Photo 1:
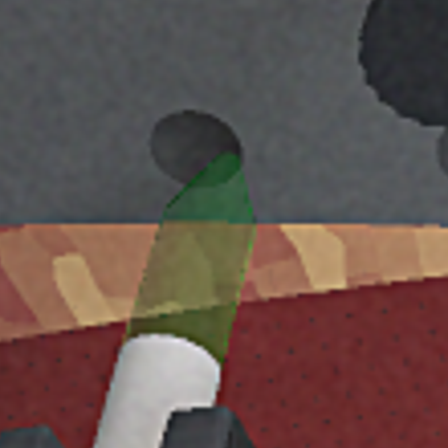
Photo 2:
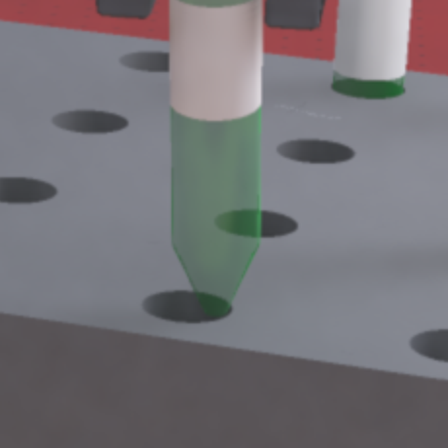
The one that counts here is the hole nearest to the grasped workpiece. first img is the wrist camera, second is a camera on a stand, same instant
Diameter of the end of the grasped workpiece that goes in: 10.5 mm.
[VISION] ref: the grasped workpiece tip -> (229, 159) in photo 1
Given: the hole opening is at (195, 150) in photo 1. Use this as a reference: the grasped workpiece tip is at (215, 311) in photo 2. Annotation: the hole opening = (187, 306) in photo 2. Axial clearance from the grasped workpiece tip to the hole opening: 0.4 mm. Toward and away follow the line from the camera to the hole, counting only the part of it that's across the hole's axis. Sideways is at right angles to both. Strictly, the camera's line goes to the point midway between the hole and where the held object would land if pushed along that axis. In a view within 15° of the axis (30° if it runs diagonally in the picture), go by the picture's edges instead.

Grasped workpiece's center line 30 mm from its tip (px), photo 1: (165, 381)
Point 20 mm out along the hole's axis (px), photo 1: (147, 270)
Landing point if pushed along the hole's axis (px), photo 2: (215, 314)
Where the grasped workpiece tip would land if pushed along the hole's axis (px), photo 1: (229, 157)
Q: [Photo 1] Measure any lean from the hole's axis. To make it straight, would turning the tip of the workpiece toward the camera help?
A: No
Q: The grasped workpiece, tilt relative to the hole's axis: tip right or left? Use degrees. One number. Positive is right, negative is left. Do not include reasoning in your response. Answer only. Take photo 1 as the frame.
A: -3.0
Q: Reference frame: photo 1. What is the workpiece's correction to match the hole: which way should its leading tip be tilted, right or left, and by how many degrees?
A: Right, 3.0 degrees
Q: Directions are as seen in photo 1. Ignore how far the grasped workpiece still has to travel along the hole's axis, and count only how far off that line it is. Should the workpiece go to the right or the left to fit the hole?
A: It should go to the left.
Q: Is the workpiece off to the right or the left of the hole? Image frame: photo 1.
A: It's off to the right.
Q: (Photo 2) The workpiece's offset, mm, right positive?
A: 3.5 mm
